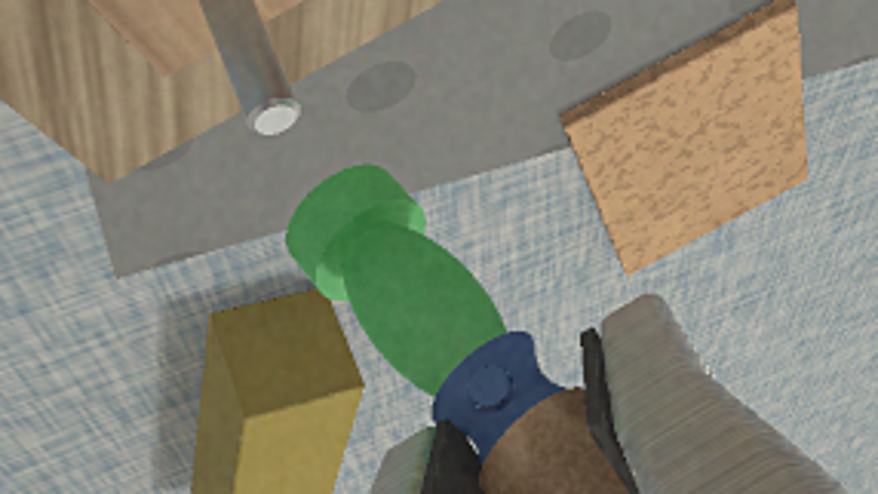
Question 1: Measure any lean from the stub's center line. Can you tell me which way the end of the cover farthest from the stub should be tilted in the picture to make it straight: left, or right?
Left

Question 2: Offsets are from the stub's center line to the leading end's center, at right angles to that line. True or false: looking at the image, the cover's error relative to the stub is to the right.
True

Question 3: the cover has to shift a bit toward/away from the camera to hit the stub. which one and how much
away, 1.3 mm

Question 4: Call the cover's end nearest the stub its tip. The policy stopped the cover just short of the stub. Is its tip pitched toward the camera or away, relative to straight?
Its tip is pitched away from the camera.

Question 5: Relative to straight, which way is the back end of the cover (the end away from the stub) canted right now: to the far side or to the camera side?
Camera side

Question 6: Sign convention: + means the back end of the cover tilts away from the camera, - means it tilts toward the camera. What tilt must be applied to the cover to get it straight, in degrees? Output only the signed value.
+5
